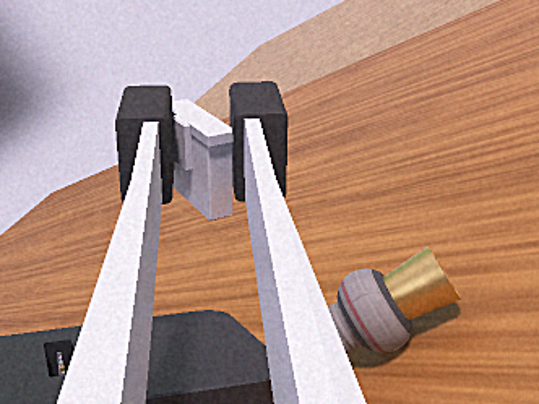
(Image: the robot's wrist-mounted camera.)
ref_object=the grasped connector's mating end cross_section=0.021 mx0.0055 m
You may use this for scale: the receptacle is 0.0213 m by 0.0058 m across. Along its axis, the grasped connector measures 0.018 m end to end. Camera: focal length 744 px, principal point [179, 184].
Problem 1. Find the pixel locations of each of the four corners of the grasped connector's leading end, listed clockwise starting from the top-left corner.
[167, 183], [190, 178], [234, 215], [209, 221]
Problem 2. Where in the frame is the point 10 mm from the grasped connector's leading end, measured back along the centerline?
[197, 154]
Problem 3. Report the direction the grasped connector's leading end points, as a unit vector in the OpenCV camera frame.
[0.04, 0.91, 0.42]
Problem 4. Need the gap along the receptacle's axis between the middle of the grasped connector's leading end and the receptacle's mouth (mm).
28
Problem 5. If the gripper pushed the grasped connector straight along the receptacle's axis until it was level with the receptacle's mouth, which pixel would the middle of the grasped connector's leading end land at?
[207, 327]
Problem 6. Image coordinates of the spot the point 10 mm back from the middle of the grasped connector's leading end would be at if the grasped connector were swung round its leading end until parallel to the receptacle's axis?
[196, 151]
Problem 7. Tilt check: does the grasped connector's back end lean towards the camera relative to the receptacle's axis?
Yes
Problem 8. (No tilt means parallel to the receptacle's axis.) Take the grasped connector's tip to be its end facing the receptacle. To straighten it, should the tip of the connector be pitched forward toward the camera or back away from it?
The tip should be pitched forward toward the camera.
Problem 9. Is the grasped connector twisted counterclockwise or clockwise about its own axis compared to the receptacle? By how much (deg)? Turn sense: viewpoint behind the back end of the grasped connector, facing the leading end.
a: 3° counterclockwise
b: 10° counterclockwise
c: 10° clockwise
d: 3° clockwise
b
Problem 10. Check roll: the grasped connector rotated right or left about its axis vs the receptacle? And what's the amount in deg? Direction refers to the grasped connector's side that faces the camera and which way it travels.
10° right
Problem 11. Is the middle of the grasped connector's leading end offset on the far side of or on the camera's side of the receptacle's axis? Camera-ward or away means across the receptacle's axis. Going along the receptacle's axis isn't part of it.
Far side
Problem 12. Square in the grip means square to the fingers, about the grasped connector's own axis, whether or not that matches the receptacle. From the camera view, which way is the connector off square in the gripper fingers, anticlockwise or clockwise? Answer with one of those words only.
anticlockwise
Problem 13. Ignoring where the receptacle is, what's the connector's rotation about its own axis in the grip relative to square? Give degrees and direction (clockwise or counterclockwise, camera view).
25° counterclockwise
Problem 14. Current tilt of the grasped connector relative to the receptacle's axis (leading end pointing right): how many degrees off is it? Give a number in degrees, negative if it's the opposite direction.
0
